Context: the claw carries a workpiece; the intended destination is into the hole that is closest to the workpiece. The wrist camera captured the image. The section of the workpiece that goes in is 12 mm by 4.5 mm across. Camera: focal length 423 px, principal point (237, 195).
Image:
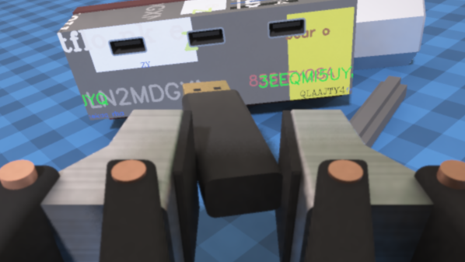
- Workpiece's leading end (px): (204, 89)
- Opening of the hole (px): (206, 37)
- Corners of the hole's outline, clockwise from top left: (187, 32), (222, 28), (224, 42), (190, 46)
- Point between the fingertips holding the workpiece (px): (237, 163)
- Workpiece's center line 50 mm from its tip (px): (242, 189)
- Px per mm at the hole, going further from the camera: 2.8
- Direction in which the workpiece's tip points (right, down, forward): [-0.20, -0.56, 0.80]
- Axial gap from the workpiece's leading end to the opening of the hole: 46 mm
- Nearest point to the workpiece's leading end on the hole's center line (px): (196, 95)
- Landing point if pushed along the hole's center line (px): (212, 32)

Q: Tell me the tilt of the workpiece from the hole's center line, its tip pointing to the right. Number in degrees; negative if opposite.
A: -10.5

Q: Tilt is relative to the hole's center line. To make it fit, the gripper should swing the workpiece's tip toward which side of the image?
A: Right

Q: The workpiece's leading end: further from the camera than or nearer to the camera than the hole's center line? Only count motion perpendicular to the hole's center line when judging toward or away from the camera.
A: Nearer

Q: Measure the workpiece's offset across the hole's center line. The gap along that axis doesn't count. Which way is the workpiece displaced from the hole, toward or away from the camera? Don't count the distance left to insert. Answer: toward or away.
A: toward

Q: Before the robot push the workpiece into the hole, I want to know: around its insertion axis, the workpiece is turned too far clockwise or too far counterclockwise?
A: Too far clockwise

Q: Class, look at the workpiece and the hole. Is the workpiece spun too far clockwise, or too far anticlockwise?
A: clockwise

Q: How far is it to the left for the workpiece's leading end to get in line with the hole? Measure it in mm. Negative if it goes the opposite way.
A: +2

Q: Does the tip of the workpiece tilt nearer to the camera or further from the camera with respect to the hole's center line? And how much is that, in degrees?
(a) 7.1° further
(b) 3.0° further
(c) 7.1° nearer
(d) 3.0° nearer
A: a
